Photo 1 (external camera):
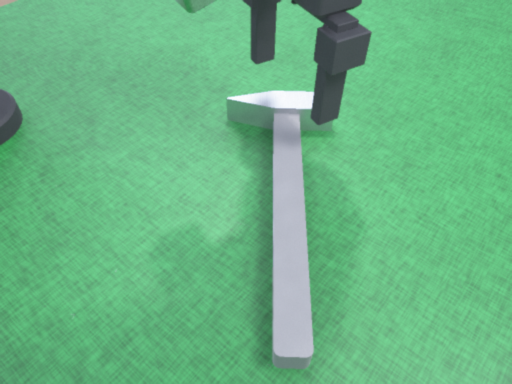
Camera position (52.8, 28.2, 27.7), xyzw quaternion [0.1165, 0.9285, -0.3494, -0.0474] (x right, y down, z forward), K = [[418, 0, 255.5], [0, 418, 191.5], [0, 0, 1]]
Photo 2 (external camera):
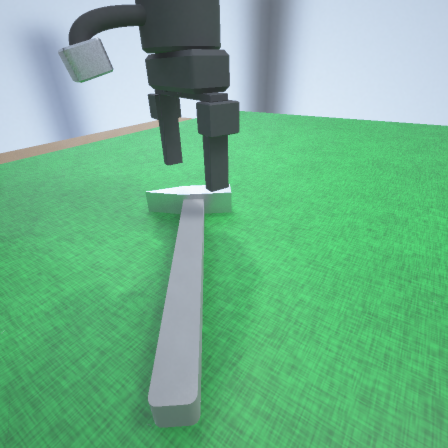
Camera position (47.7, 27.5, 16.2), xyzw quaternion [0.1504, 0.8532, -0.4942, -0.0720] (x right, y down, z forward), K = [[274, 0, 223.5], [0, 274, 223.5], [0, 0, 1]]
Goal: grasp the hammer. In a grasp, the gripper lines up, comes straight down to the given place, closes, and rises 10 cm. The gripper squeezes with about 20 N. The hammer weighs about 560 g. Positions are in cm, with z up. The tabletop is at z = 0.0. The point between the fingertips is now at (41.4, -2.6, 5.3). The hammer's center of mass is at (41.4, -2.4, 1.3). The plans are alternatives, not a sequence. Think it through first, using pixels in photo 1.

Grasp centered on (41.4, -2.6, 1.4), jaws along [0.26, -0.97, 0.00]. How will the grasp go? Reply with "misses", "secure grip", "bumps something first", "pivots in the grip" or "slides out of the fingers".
Open fingertips: (264, 95) and (314, 147)
Their height above the table: 1.4 cm
Way in: clear.
The fingers overlap it by 1.3 cm from their tips.
Width at the pads: 7.0 cm
Once gripped, the pads press on it about 35° from head-on.
Weight: about 560 g
Center of mass: (289, 121), 0.8 cm horizontally from the middle of where it's gripped
The pads can hold that.
Answer: secure grip

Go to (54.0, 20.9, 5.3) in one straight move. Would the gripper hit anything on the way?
Path of the gripper's tip: (291, 85) to (194, 383)
Height above the table: 5.3 cm to 5.3 cm
Nothing is in the way.
Answer: No.
